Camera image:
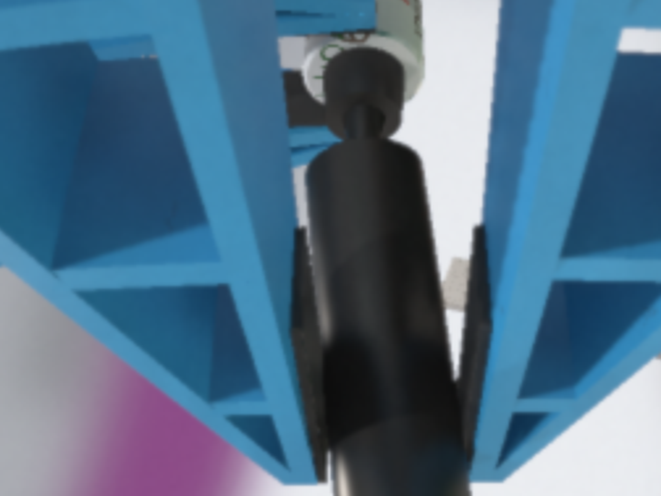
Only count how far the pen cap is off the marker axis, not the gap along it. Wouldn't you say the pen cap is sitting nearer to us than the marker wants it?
Yes
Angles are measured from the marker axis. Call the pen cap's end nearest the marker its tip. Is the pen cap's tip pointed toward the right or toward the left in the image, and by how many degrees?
Toward the left, 6°
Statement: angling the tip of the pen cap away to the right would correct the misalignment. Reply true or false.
true
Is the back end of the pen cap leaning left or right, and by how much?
Right, 6°
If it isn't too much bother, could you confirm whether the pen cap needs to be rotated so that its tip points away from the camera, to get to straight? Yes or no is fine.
Yes
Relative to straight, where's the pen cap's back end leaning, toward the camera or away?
It's leaning away from the camera.
